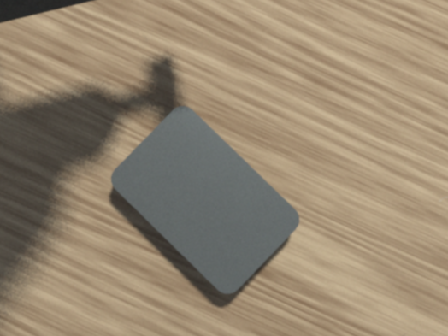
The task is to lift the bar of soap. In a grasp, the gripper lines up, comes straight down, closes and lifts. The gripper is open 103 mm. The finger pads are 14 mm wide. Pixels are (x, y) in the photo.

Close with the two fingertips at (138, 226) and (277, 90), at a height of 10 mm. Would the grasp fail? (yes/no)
no
